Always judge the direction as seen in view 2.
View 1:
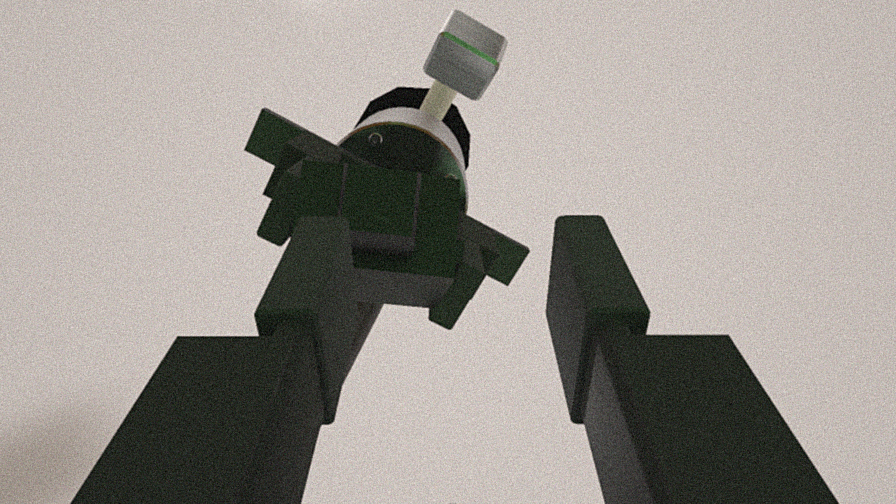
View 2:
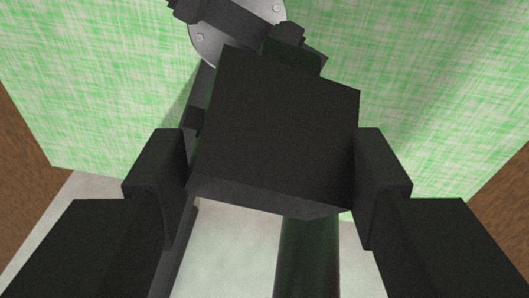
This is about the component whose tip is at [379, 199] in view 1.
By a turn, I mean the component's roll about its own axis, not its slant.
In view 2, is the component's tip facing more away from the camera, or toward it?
away
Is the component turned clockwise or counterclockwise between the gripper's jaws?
clockwise
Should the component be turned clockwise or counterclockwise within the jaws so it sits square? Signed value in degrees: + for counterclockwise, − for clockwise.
19.0
